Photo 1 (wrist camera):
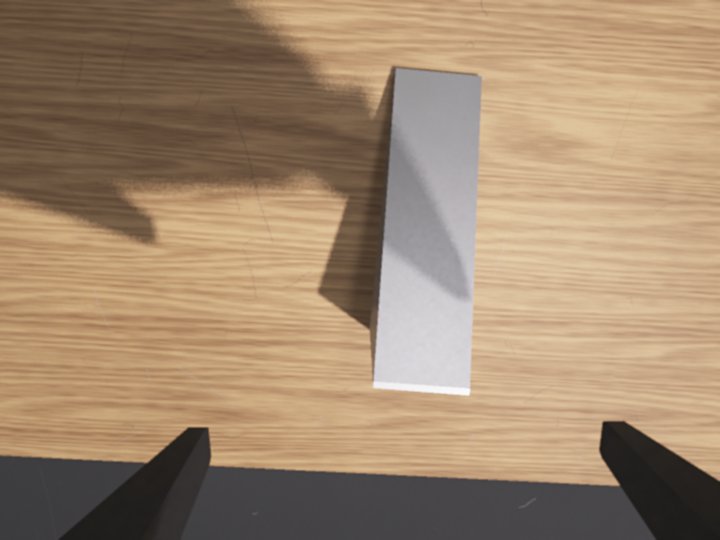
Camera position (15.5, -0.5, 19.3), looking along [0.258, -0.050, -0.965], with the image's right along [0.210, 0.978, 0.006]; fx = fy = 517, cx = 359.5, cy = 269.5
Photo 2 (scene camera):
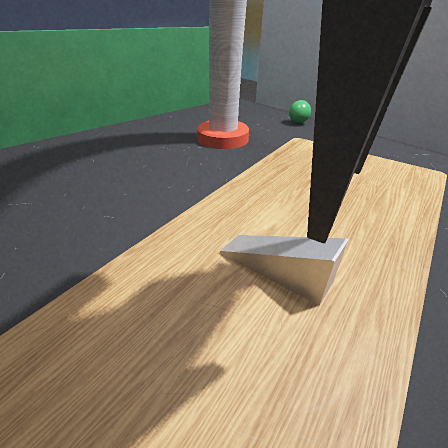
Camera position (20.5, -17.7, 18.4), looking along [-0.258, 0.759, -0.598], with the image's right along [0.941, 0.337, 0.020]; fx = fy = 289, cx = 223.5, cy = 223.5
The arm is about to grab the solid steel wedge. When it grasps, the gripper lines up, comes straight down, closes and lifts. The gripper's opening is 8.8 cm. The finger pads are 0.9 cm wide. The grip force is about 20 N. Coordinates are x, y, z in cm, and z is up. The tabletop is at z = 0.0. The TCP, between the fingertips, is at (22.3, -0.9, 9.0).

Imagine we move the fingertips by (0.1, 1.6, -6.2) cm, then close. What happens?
It's held firmly, and lifts cleanly.

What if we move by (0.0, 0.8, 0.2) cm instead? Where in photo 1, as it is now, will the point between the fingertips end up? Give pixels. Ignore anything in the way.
(440, 436)

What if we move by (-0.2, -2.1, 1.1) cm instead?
(310, 479)

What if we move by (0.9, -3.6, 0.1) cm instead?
(261, 505)

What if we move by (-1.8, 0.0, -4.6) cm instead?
(380, 298)
